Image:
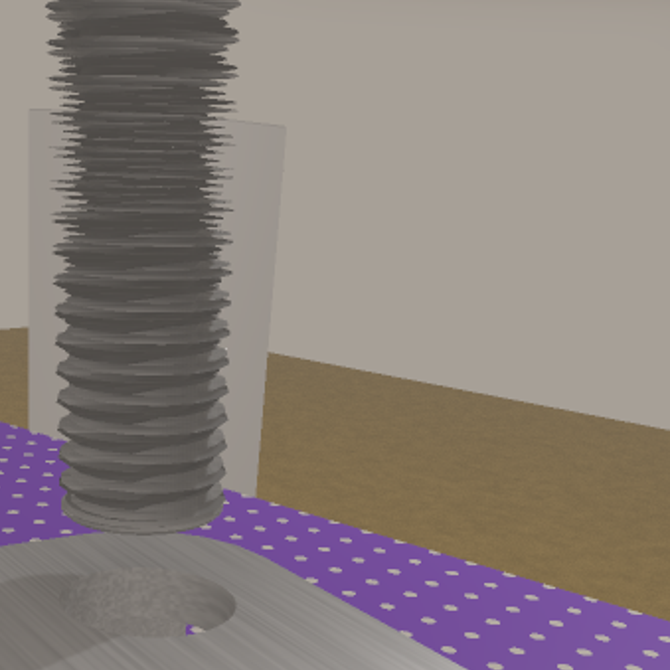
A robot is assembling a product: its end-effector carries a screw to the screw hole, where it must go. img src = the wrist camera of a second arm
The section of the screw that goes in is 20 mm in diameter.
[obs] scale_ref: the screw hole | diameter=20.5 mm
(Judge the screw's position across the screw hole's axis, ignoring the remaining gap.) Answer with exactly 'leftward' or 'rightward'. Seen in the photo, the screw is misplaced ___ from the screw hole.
leftward

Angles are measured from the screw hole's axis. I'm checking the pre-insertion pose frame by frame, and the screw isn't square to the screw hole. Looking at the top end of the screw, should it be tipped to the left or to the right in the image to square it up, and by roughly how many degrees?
To the right, about 2°

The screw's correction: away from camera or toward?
Toward the camera.

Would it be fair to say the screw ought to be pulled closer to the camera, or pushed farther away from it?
pulled

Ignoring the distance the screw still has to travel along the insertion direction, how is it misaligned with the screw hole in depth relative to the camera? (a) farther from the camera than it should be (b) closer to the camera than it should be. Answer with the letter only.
a
